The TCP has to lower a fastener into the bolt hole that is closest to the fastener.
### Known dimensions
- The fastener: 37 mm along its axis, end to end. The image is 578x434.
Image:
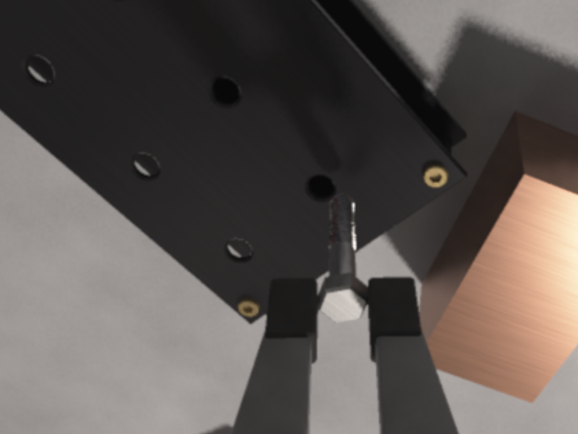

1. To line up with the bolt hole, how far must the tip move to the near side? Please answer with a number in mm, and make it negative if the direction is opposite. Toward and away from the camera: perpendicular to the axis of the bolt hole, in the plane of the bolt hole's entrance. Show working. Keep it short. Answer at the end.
Tip at (341, 203), bolt hole at (320, 188)
Gap along the axis ≈ 9.2 mm
Pushed straight in, it lands at (346, 184)
Its miss has a component of 11.1 px to the near side
Scale that way ≈ 3.4 px/mm
Offset = 11.1 / 3.4 = 3.3 mm
=> -3.3

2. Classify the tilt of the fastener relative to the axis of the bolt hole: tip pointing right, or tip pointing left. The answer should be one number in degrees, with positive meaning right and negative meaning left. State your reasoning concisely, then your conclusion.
Tip at (341, 203)
30 mm back along its center line: (342, 283)
If it were straight, that would be at (322, 277)
The difference has a component of 22.0 px right
At about 4.8 px/mm, that's 22.0 / 4.8 = 4.6 mm
Its rear end leans asin(4.6 / 30) = 9° that way, so its tip points left
=> -9

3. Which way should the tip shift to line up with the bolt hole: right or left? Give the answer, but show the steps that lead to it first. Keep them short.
Tip at (341, 203), bolt hole at (320, 188)
Gap along the axis ≈ 9.2 mm
Pushed straight in, it lands at (346, 184)
Its miss has a component of 24.1 px right
Scale that way ≈ 3.95 px/mm
Offset = 24.1 / 3.95 = 6.1 mm
=> Left

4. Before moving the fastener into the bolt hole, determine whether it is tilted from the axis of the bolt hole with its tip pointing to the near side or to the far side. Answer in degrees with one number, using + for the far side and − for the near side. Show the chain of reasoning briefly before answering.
Tip at (341, 203)
30 mm back along its center line: (342, 283)
If it were straight, that would be at (322, 277)
The difference has a component of 1.8 px to the far side
At about 3.79 px/mm, that's 1.8 / 3.79 = 0.5 mm
Its rear end leans asin(0.5 / 30) = 1° that way, so its tip points to the near side
=> -1
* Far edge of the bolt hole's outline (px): (317, 199)
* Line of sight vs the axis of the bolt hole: 31 degrees
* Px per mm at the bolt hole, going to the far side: 3.4
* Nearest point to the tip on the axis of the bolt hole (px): (314, 206)
